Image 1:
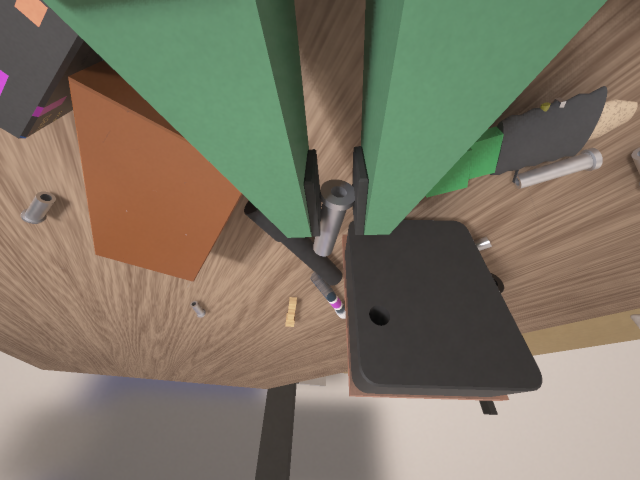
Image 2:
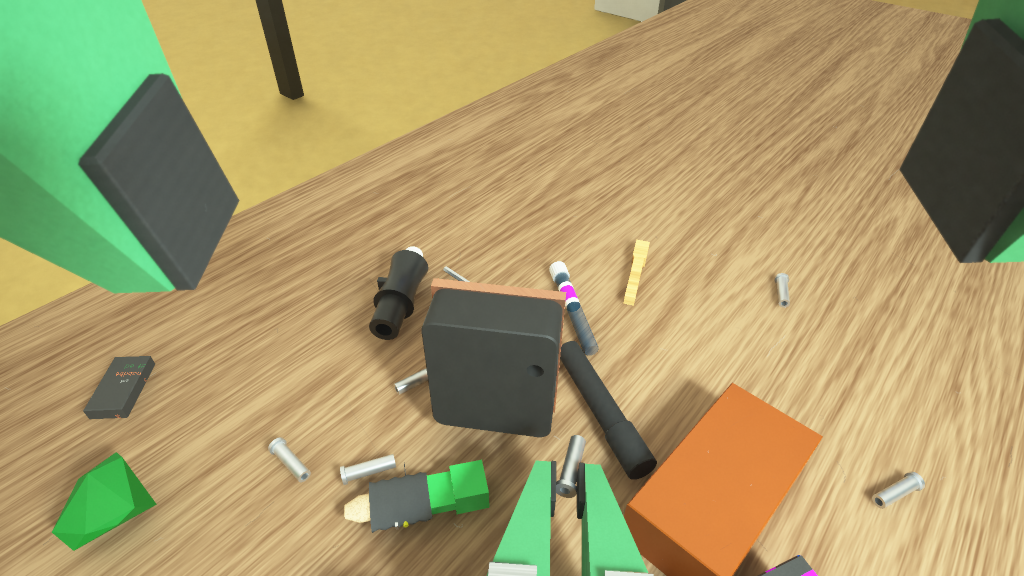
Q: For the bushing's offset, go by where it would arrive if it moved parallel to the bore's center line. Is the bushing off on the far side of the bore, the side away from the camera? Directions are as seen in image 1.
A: Yes
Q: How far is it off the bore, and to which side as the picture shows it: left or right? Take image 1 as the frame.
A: 27 mm to the left
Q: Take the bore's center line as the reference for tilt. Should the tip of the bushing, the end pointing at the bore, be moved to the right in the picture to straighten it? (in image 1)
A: Yes
